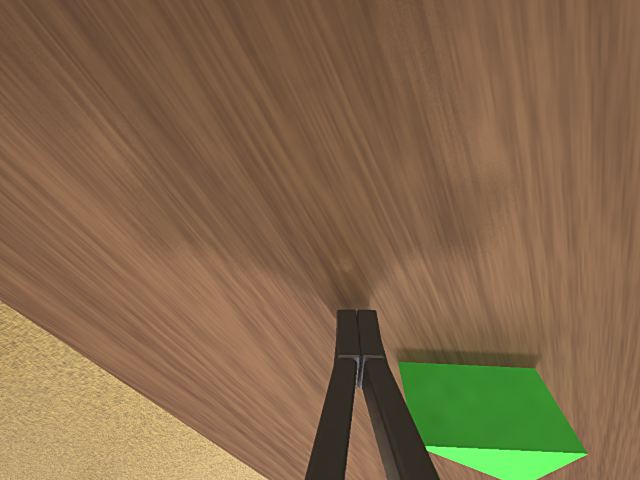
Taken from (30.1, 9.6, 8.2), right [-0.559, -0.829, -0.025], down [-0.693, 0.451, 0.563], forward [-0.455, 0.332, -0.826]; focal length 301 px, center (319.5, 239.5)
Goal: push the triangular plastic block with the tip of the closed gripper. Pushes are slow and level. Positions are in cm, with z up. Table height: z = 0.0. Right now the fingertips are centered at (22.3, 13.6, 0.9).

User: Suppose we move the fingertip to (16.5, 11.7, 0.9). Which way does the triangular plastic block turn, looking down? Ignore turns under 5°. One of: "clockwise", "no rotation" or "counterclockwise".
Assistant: counterclockwise
